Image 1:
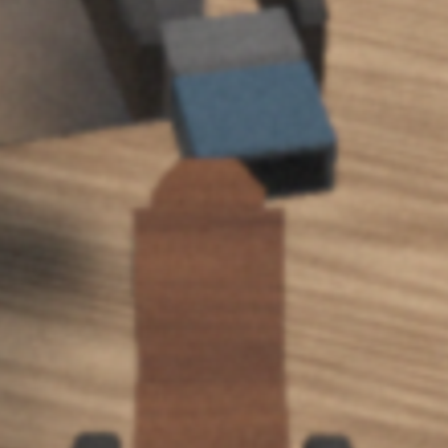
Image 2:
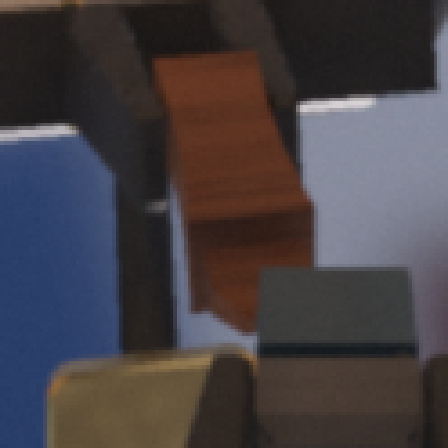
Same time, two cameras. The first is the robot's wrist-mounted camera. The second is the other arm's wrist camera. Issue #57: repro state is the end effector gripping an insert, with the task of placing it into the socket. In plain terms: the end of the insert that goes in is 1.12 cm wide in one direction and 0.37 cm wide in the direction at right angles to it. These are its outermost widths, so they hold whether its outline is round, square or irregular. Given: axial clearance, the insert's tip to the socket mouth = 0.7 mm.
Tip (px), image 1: x=207, y=165
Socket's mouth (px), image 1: x=266, y=177
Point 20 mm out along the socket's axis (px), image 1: x=317, y=329
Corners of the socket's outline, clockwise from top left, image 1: x=206, y=166, x=327, y=150, x=324, y=187, x=206, y=204
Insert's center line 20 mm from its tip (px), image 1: x=208, y=322
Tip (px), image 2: x=271, y=324
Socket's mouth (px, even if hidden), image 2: x=335, y=299
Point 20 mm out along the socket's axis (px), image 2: x=332, y=195
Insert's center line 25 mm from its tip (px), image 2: x=236, y=199
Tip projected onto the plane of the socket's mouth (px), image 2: x=271, y=328
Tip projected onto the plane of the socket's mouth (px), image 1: x=205, y=160
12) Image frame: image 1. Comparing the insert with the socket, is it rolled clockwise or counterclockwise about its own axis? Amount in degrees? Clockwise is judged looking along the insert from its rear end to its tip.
0 degrees
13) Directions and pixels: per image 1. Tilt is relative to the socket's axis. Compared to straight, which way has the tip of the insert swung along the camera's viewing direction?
Away from the camera
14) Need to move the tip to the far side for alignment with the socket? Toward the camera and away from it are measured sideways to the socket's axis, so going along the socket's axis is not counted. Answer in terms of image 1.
Yes
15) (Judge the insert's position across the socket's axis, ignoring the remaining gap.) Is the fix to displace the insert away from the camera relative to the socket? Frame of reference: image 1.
Yes
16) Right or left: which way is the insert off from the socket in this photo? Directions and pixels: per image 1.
It's off to the left.
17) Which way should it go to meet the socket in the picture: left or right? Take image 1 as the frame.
Right
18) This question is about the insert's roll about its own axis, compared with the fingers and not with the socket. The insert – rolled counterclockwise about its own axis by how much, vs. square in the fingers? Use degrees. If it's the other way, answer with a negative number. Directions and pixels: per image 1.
0
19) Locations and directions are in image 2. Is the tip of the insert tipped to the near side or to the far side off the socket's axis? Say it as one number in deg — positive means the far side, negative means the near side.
0
